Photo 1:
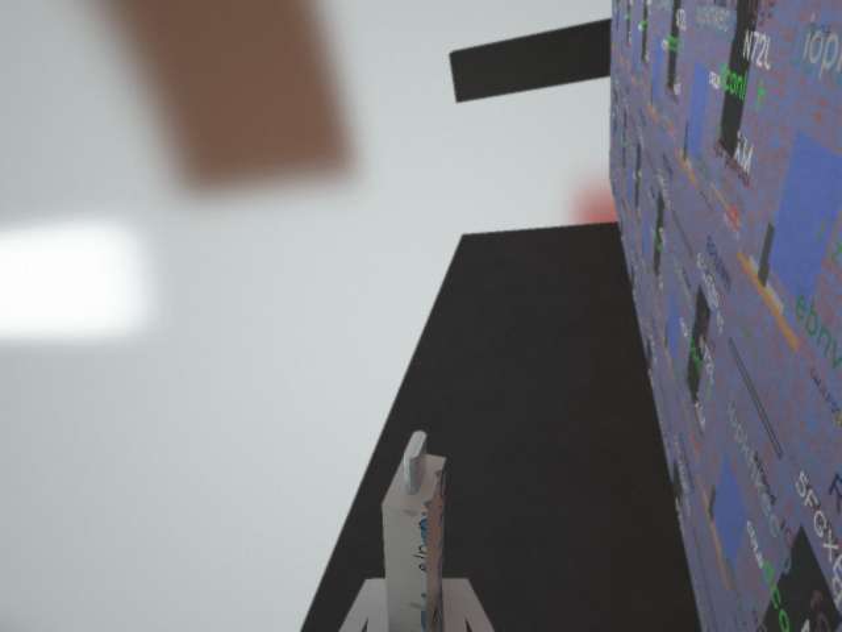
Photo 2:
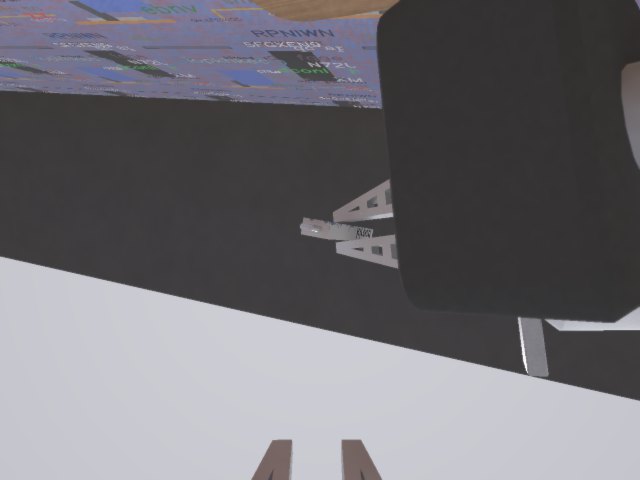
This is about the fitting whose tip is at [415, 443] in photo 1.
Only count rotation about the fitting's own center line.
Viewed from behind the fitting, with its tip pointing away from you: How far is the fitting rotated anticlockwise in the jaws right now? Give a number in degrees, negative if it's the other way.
+16
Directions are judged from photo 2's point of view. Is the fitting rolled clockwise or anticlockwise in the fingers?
clockwise
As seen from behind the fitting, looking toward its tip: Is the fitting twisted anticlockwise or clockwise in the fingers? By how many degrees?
anticlockwise, 16°
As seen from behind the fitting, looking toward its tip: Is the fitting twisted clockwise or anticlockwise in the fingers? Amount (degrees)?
anticlockwise, 16°
